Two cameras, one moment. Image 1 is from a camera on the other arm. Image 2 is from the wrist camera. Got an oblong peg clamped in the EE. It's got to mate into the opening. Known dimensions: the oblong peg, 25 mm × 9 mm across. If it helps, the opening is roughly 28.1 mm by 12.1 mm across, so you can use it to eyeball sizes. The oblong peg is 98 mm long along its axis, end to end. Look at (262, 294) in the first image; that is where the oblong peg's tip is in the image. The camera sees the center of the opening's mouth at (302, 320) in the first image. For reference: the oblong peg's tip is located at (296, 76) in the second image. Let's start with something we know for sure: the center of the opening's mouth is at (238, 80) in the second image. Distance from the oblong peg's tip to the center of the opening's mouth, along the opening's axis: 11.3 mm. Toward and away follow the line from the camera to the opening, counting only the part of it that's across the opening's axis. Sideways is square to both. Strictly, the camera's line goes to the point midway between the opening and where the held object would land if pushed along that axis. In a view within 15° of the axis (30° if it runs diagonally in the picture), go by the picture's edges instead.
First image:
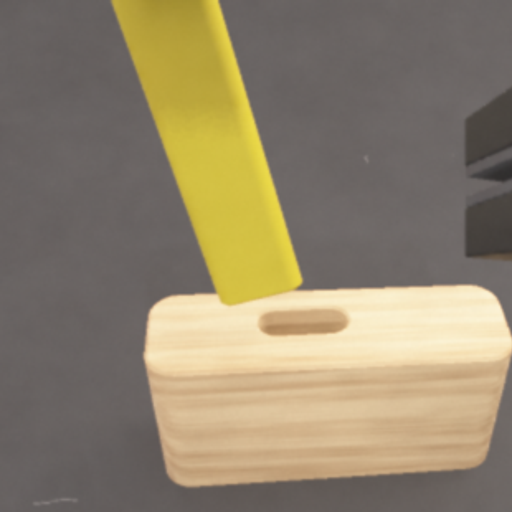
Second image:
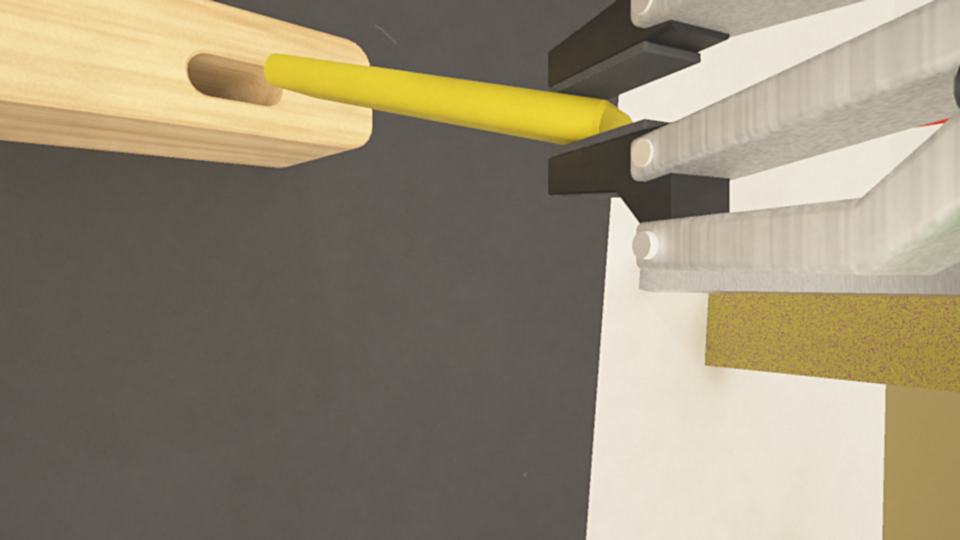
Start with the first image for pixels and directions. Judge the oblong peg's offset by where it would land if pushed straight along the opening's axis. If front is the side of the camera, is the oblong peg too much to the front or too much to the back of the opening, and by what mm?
Too much to the front, 1.1 mm.

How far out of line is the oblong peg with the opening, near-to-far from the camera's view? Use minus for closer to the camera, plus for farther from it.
-1.1 mm

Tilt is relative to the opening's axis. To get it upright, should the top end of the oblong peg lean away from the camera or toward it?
toward

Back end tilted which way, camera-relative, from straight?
Away from the camera.

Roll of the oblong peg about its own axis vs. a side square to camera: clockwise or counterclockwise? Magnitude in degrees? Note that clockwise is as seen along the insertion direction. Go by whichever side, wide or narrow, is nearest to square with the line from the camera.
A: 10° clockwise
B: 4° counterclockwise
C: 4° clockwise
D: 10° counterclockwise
A

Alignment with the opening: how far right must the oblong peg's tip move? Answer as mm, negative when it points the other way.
12.0

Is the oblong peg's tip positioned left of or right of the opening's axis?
Left

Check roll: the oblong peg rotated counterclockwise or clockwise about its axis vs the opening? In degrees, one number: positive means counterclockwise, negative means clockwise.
-2

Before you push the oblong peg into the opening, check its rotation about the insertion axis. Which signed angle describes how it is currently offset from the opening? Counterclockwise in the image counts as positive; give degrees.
-2°

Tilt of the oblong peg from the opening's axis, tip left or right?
Right

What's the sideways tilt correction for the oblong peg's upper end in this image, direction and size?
Right, 15°
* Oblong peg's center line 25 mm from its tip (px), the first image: (235, 214)
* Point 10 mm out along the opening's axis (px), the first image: (302, 294)
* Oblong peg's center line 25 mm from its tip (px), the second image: (360, 87)
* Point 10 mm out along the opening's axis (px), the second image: (254, 71)
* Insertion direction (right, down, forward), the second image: [-0.71, 0.01, 0.70]
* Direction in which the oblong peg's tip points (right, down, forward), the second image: [-0.84, -0.27, 0.47]
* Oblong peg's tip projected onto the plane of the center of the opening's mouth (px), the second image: (277, 85)
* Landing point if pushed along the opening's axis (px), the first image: (263, 323)

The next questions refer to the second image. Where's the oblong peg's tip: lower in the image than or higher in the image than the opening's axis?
Lower

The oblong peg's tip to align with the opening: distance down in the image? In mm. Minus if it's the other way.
-6.0
